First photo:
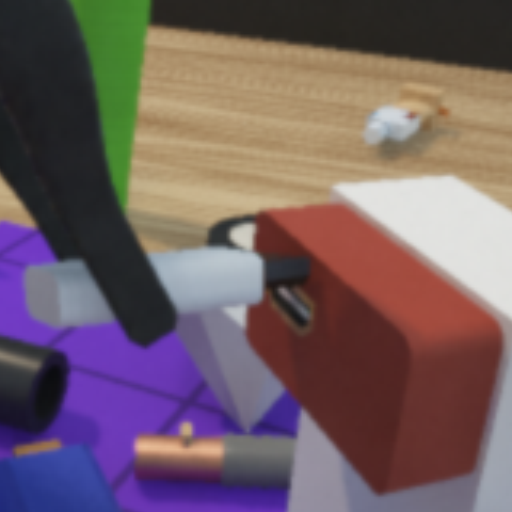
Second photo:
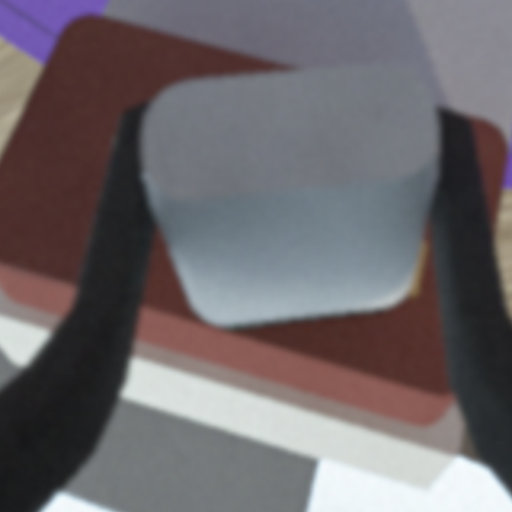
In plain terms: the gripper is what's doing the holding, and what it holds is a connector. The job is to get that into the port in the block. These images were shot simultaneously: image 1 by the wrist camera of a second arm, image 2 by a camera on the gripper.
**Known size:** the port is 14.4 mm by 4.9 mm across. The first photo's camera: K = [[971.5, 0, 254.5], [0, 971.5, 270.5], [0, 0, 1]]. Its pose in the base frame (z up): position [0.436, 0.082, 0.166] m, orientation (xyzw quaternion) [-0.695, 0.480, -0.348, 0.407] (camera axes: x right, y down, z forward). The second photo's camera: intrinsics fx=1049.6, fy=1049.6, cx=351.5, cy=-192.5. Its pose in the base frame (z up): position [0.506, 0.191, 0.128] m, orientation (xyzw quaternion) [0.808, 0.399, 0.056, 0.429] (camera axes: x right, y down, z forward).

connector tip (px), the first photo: (288, 268)
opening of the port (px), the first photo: (288, 300)
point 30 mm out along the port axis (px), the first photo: (107, 324)
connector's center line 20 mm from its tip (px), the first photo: (170, 281)
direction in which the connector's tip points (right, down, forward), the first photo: [0.88, -0.10, 0.46]
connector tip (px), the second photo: (303, 295)
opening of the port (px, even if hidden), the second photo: (338, 232)
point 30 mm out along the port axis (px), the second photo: (358, 100)
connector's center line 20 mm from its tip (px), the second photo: (298, 226)
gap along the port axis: 1.4 mm
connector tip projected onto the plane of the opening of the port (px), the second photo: (303, 299)
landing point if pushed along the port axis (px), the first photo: (296, 267)

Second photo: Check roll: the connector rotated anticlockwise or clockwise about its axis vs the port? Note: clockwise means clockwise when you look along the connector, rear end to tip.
anticlockwise

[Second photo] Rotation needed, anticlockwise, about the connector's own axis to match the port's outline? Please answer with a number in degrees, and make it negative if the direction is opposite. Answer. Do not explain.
-21

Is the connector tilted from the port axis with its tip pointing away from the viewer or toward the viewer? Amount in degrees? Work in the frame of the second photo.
away, 1°

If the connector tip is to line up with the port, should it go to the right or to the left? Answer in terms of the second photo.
right

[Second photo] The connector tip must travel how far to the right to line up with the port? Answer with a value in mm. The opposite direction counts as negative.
2.5

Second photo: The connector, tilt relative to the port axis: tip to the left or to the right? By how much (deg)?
right, 2°

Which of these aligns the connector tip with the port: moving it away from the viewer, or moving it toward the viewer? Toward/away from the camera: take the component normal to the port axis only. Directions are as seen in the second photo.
away

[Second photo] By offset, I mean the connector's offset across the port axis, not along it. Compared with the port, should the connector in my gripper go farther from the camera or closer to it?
It should go farther from the camera.

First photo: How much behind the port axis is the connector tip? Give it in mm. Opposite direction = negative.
-4.6

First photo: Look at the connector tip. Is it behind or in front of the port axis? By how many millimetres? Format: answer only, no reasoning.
in front, 4.6 mm
